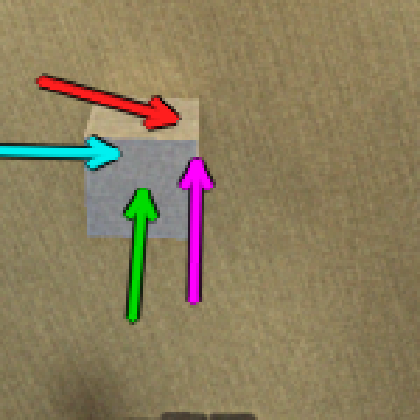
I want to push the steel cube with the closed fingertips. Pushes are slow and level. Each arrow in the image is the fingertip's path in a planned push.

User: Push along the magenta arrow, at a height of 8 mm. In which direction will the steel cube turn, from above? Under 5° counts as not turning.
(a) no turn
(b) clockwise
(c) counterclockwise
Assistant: c
